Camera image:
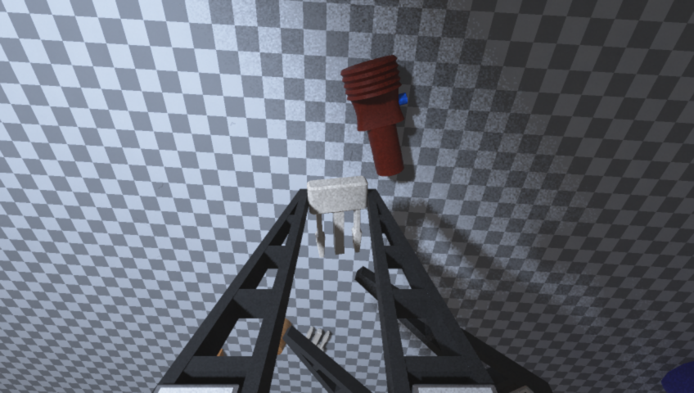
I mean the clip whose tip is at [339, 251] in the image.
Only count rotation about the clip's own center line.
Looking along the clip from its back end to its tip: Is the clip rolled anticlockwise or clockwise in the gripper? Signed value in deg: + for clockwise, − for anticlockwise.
-11.4
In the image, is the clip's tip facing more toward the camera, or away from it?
Away
